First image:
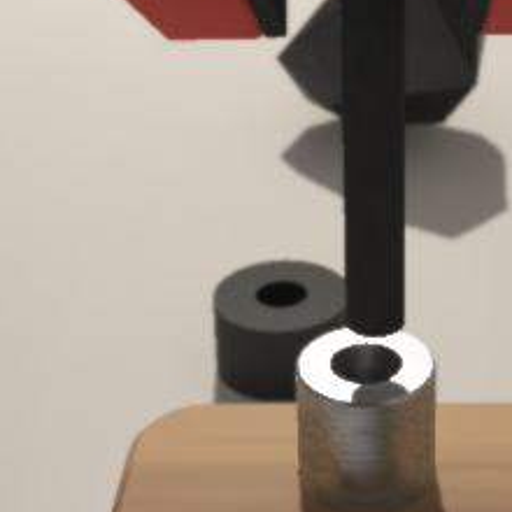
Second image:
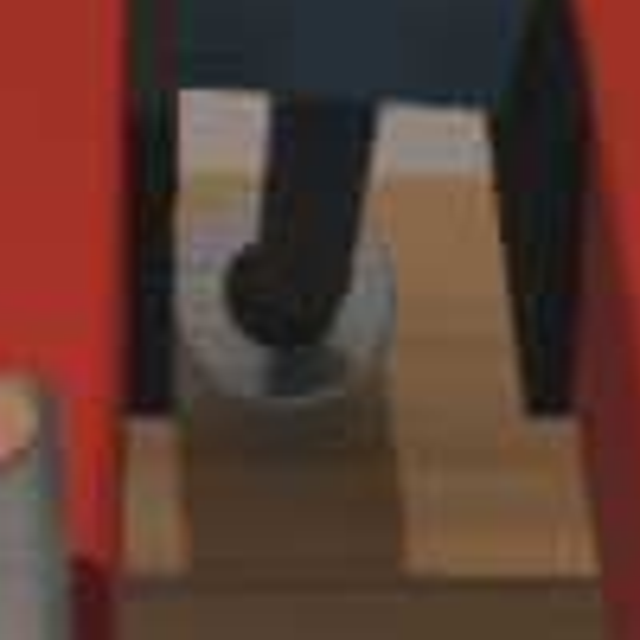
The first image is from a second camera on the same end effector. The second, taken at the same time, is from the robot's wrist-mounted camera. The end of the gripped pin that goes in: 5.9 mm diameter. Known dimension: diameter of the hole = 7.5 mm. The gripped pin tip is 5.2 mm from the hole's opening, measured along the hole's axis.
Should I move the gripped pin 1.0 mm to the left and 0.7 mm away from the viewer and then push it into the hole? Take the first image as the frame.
Yes. It's already straight, so go ahead.
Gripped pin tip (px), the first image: (375, 321)
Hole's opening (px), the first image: (365, 363)
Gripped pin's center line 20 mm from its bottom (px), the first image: (373, 138)
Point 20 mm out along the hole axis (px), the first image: (363, 184)
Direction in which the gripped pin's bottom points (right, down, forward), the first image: [0.00, 0.94, 0.34]
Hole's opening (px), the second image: (282, 291)
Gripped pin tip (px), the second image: (303, 275)
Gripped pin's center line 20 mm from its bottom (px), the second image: (318, 157)
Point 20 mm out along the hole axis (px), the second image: (296, 178)
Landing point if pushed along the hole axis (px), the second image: (299, 302)
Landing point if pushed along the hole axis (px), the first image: (375, 366)
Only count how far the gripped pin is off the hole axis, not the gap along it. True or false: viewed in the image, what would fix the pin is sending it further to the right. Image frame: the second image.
False
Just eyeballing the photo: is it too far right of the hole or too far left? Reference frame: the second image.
It's too far right.
